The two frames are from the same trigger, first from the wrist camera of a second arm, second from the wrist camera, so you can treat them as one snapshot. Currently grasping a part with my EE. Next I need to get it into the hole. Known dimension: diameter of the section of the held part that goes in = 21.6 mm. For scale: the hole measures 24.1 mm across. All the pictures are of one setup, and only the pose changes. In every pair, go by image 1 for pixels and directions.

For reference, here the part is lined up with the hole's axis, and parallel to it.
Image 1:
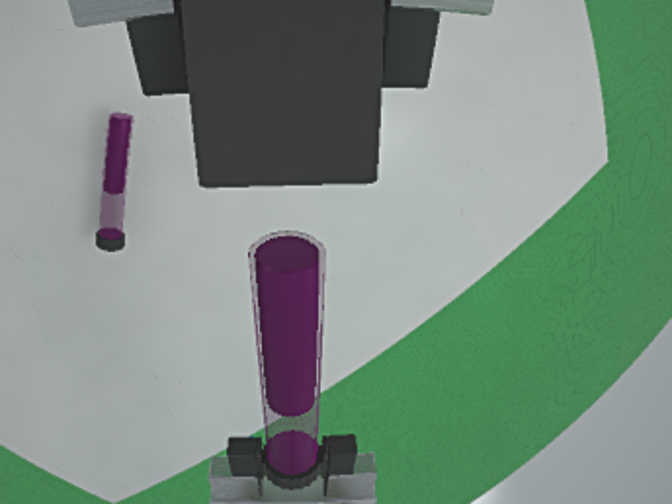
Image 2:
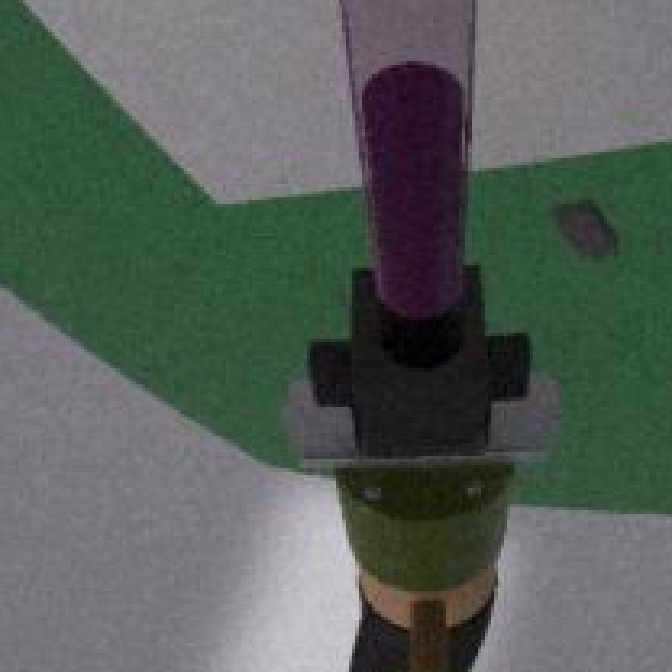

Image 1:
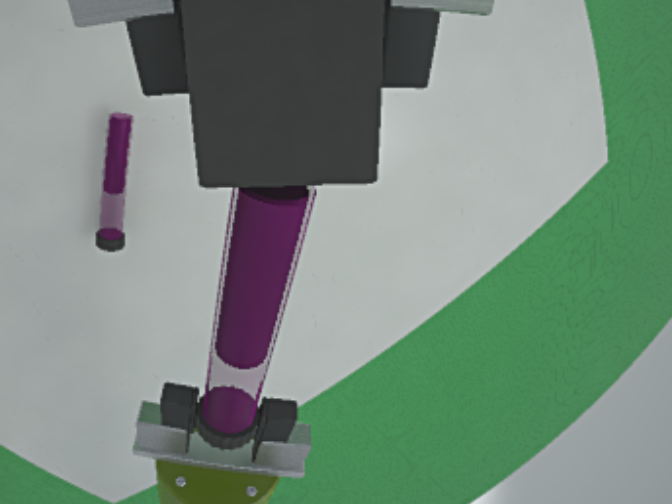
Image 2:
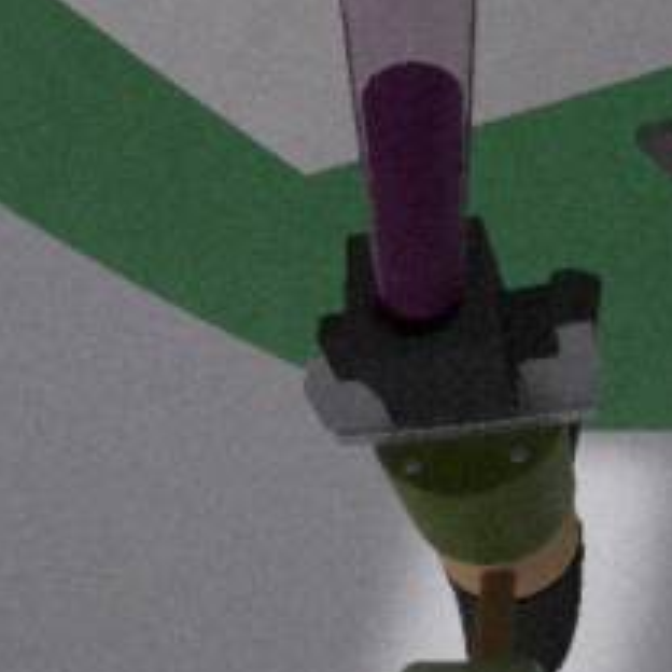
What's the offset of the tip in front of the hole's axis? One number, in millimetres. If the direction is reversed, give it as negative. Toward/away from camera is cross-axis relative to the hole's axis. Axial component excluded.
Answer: 0.0
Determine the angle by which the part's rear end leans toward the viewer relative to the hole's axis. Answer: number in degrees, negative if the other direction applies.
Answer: -4.2
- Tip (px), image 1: (276, 180)
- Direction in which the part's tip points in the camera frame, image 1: [0.18, -0.84, -0.51]
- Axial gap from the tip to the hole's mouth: 5.9 mm

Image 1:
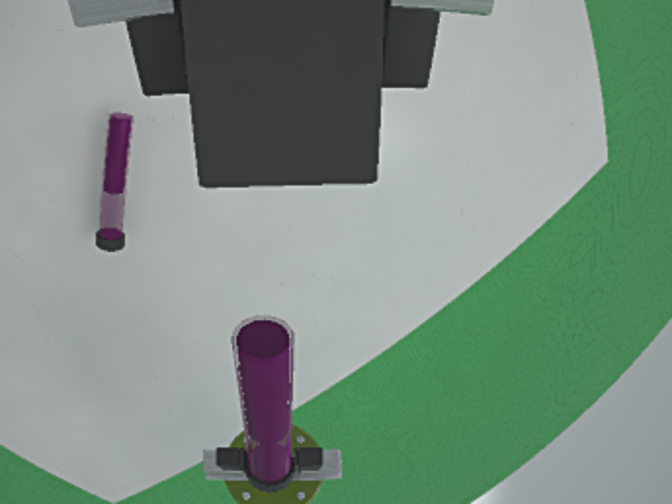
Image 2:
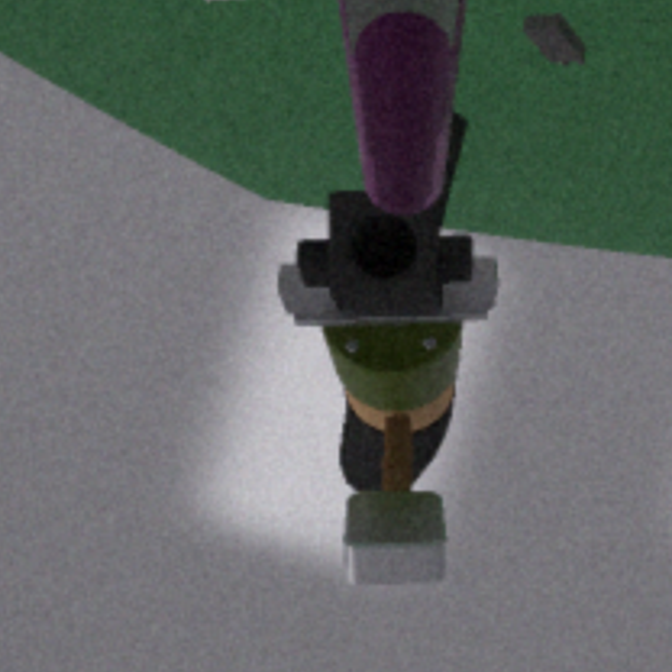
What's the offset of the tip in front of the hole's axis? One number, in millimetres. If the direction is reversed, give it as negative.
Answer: -6.5
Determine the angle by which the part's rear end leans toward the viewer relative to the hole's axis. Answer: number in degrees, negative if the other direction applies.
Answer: -5.6
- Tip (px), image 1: (262, 335)
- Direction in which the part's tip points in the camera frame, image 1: [-0.01, -0.84, -0.54]
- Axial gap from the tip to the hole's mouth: 65.8 mm

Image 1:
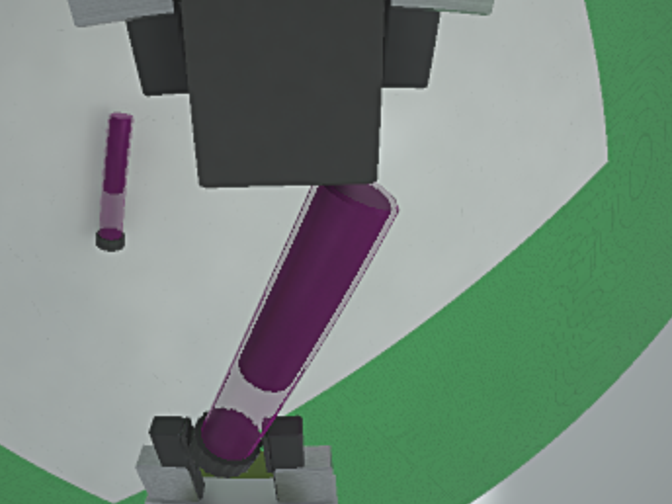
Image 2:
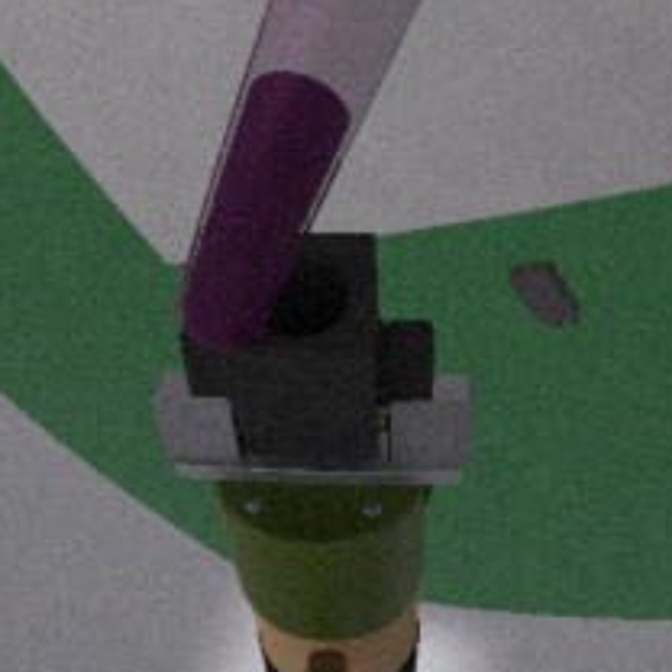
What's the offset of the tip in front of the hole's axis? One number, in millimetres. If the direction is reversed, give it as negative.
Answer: +8.2
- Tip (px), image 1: (360, 186)
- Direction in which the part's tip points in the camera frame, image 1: [0.35, -0.83, -0.43]
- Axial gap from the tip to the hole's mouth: 3.8 mm

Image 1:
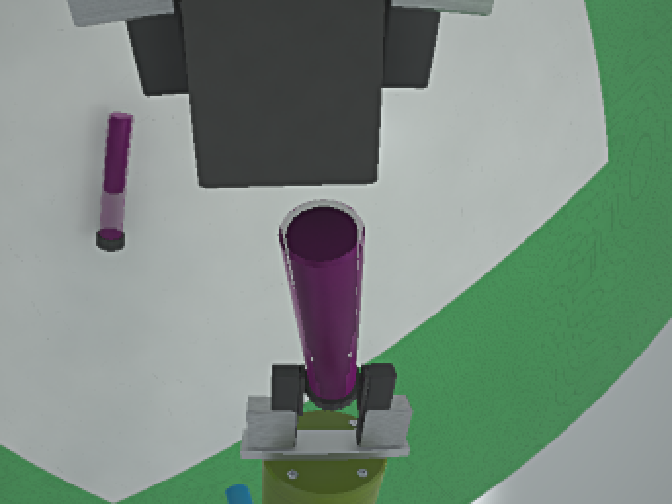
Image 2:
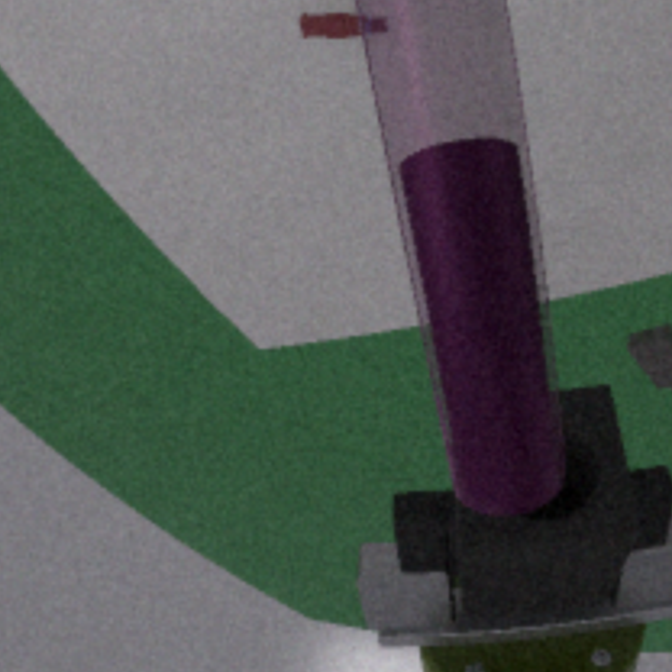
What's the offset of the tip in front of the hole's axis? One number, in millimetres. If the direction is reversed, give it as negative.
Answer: +8.9
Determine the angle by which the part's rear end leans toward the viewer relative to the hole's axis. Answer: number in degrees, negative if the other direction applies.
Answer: -21.0
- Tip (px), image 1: (321, 229)
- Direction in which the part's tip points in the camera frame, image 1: [-0.13, -0.66, -0.74]
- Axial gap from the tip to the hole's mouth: 15.3 mm
